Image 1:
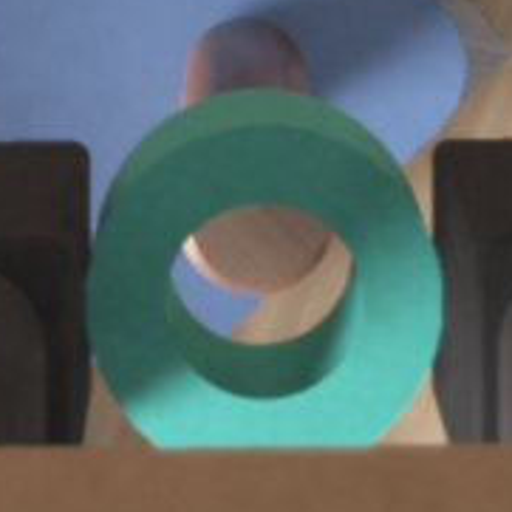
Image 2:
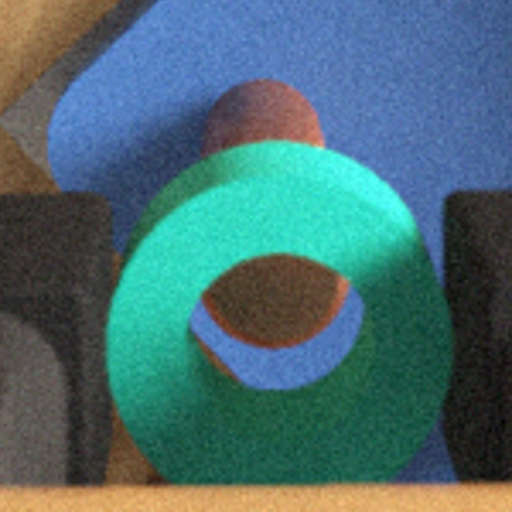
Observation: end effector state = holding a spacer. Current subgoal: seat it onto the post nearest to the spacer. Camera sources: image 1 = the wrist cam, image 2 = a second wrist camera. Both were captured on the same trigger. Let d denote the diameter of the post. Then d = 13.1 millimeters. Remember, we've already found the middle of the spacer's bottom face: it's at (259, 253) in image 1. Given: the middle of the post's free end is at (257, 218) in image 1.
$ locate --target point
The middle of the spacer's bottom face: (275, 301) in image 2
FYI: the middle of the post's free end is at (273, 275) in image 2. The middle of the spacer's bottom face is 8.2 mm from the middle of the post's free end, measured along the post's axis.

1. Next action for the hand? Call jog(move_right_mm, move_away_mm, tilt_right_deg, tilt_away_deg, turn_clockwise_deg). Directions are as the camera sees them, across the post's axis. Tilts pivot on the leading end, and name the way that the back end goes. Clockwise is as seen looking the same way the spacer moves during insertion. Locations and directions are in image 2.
jog(0.0, 0.3, 0, 0, 0)
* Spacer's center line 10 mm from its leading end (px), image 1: (263, 295)
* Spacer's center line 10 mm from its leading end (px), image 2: (279, 341)
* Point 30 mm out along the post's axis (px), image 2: (283, 402)
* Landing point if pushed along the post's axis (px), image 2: (273, 271)
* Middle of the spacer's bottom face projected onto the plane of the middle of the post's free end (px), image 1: (257, 222)
